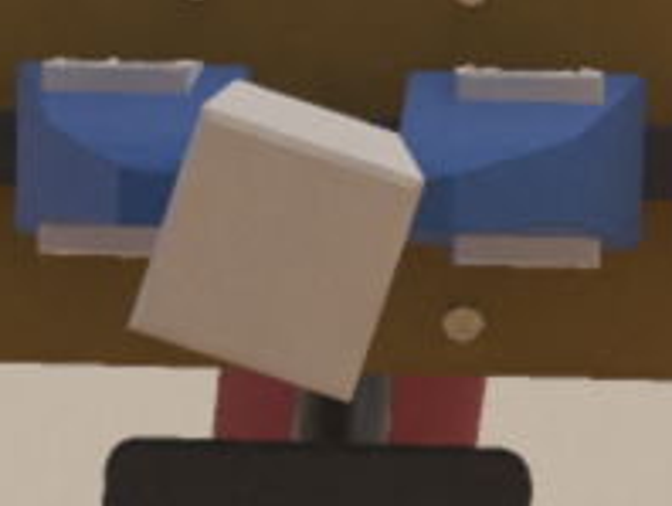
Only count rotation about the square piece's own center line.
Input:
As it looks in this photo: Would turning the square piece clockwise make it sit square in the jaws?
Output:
no
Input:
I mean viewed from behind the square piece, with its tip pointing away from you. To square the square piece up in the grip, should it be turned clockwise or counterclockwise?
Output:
clockwise
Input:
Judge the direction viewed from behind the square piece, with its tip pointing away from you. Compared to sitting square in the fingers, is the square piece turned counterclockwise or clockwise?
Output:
counterclockwise
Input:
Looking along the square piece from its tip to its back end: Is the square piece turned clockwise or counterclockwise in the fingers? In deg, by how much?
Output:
clockwise, 18°
